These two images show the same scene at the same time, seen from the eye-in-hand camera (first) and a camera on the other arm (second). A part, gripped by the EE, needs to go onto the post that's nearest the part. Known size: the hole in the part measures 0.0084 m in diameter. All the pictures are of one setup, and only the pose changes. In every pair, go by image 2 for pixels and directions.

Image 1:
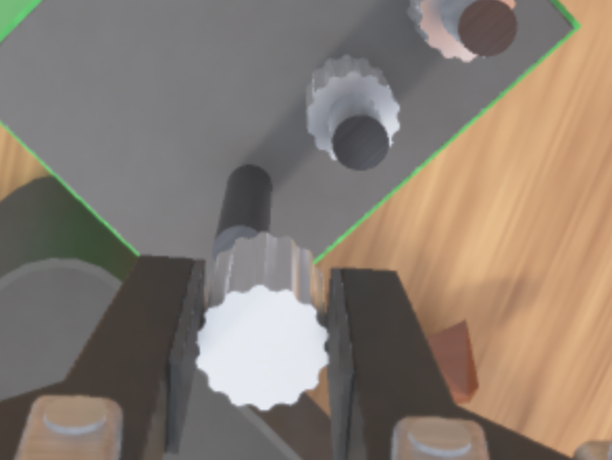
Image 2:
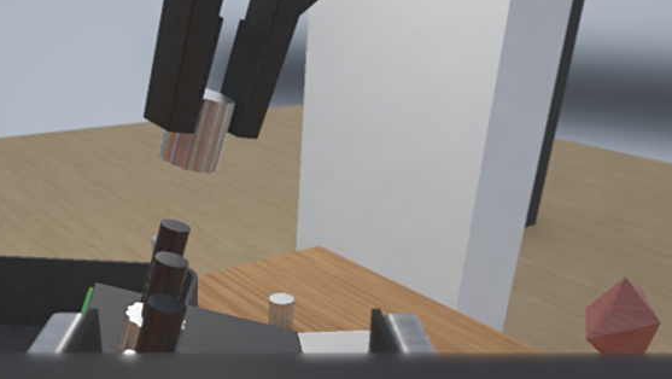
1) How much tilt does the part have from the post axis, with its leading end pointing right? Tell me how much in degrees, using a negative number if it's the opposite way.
0
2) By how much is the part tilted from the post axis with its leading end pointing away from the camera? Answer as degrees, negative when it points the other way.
0
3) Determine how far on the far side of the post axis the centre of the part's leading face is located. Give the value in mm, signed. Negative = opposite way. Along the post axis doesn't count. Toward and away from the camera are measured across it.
-5
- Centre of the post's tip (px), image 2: (175, 225)

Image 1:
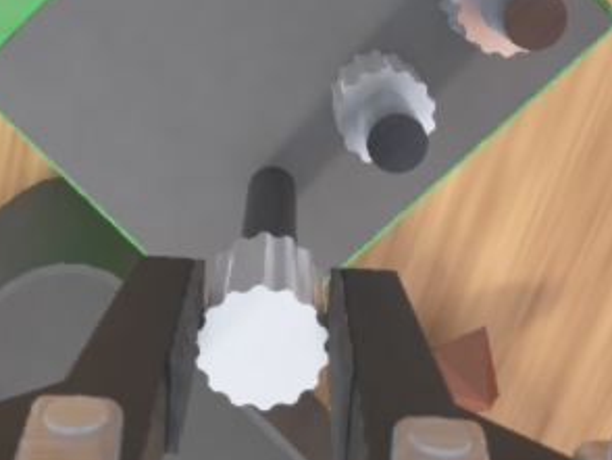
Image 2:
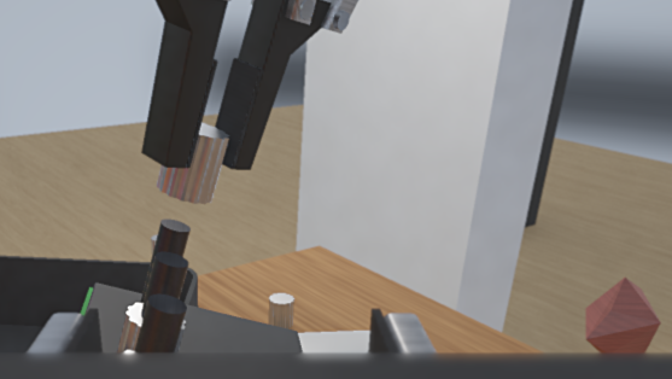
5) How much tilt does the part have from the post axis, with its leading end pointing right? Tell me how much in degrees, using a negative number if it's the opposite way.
0
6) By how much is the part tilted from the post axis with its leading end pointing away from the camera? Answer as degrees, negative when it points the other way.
0
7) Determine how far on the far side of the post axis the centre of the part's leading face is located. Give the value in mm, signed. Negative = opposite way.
0
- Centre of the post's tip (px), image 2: (175, 225)

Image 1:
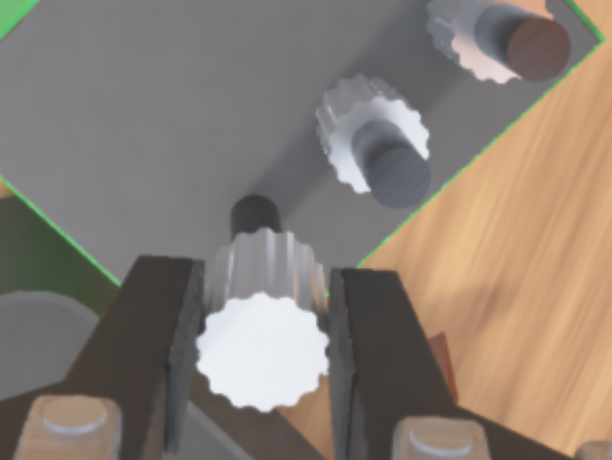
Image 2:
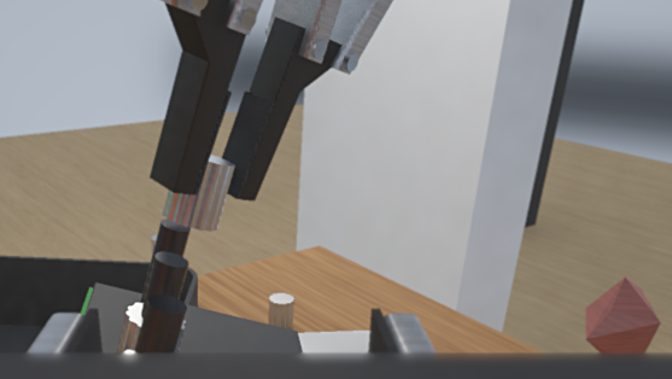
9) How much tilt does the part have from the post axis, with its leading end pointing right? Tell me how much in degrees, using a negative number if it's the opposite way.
0
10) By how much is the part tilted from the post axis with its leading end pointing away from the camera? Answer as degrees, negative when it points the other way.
-6
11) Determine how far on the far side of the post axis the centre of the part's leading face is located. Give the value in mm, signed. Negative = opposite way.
-3
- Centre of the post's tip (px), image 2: (175, 225)

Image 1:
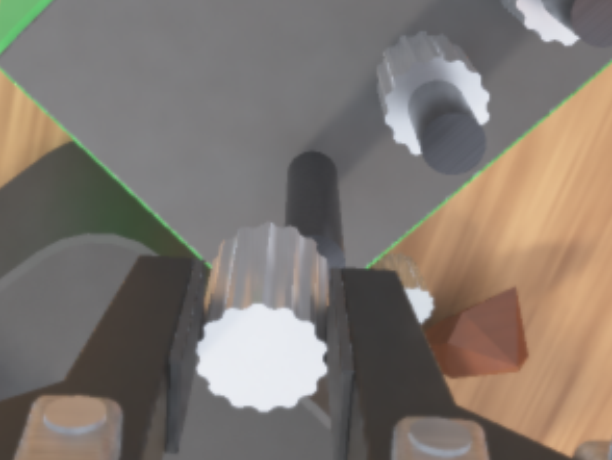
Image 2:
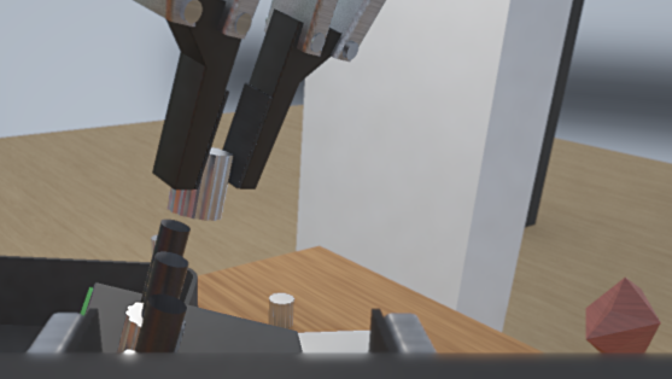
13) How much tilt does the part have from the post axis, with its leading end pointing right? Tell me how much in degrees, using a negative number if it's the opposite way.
5
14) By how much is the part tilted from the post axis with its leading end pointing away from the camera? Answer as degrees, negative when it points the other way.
-6
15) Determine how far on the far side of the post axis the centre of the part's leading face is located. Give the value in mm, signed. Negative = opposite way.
4
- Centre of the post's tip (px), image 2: (175, 225)
